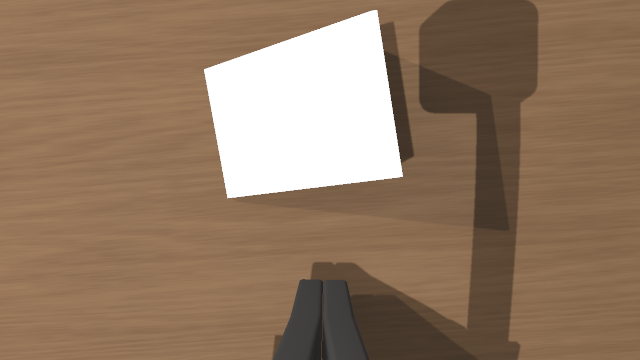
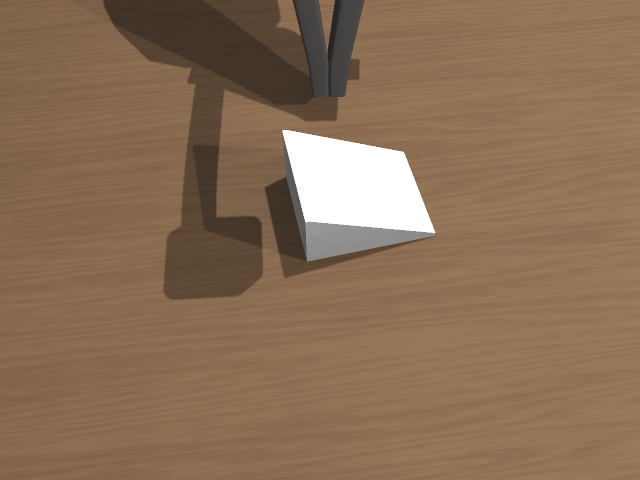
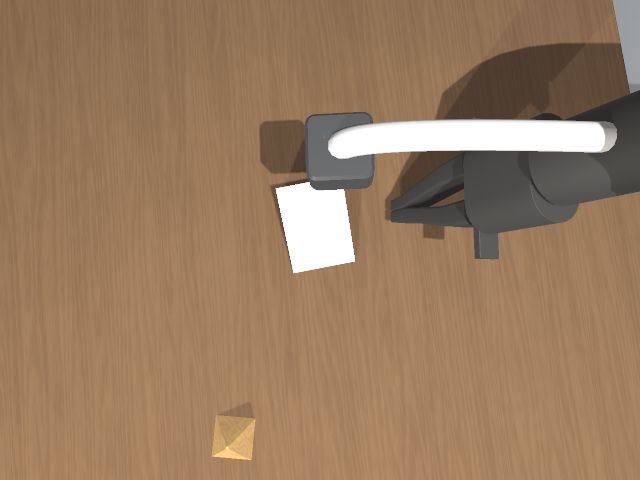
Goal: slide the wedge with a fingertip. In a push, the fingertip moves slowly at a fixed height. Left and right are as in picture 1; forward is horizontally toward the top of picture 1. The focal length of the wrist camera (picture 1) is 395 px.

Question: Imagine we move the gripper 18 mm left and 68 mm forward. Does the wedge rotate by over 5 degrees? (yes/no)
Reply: yes

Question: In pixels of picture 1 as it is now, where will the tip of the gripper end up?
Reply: [278, 135]
